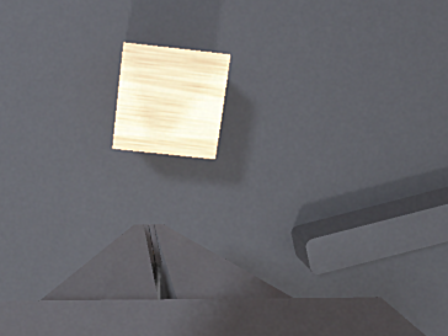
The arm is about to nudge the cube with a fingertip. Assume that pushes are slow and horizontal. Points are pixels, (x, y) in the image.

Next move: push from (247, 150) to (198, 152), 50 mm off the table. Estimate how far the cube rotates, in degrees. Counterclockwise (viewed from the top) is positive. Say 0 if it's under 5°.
-17
